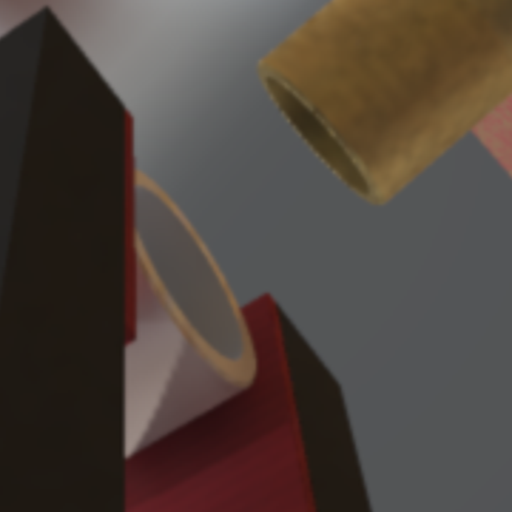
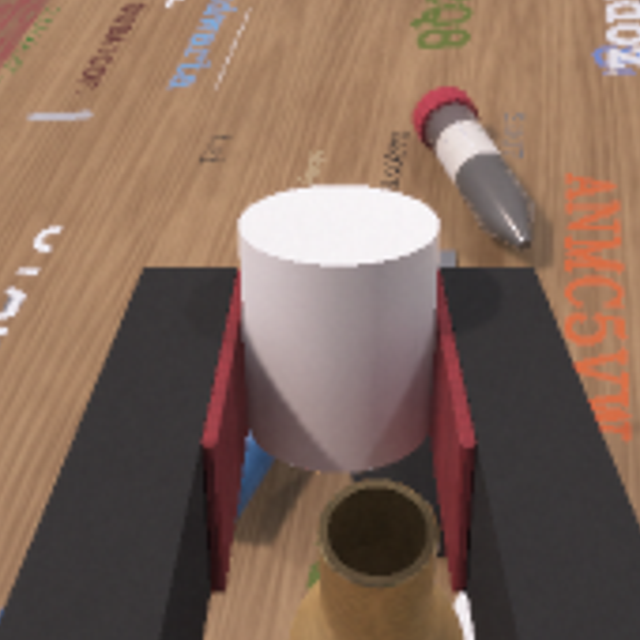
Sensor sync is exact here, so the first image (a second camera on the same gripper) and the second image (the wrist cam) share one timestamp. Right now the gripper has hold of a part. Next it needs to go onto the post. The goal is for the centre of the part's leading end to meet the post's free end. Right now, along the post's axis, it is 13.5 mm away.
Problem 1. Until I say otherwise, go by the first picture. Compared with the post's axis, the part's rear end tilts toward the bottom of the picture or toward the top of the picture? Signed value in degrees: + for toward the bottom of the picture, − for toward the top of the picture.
-9
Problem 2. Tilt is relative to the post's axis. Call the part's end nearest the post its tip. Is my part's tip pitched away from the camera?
No.
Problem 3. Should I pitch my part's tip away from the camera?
Yes.
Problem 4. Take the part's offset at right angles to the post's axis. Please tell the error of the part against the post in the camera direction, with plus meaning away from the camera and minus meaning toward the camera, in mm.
+6.5 mm
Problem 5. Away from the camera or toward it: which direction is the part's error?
Away from the camera.
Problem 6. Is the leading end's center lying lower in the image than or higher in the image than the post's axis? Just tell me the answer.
lower
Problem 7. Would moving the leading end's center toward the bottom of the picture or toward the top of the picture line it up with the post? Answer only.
up
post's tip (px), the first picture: (317, 135)
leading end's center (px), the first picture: (187, 271)
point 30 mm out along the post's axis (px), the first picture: (0, 406)
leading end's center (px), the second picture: (338, 418)
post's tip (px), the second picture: (377, 530)
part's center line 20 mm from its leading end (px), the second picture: (338, 248)
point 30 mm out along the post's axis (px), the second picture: (378, 351)
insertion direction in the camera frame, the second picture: [0.02, 0.75, 0.66]
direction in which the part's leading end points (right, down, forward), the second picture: [0.00, 0.92, 0.40]
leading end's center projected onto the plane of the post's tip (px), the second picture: (341, 490)
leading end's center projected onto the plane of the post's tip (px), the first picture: (319, 158)
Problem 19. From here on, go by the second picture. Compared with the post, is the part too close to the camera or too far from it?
Too far
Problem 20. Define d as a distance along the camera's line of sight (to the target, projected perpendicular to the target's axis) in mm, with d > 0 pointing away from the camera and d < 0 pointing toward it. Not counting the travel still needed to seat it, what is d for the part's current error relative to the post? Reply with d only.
5.3
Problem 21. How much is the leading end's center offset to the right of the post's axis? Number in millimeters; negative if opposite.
-4.0
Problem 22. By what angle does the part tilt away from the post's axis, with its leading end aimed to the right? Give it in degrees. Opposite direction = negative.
-1
